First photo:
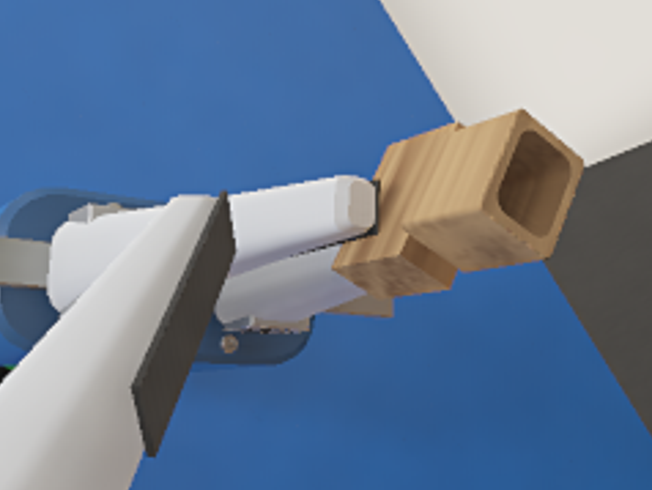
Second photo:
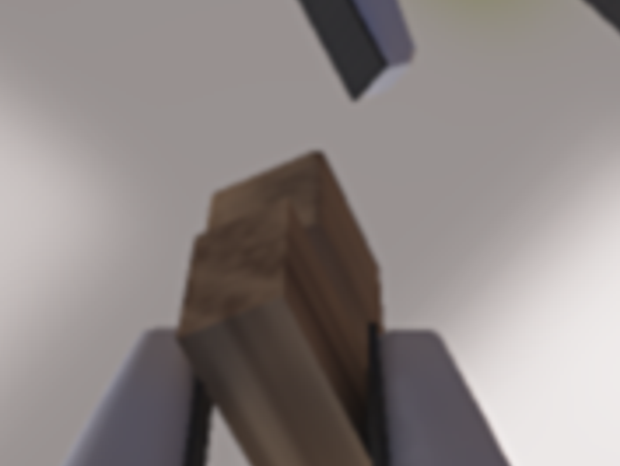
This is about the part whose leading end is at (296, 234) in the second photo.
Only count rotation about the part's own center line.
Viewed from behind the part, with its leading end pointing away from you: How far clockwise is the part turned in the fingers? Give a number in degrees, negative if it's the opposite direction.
-24.7
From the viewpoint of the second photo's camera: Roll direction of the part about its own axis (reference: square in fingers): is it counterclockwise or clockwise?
Counterclockwise
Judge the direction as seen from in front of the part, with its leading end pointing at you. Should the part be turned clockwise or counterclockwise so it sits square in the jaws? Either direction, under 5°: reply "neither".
Counterclockwise
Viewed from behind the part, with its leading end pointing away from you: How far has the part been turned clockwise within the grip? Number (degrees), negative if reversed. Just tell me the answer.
-24.7
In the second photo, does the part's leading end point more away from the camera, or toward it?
Away
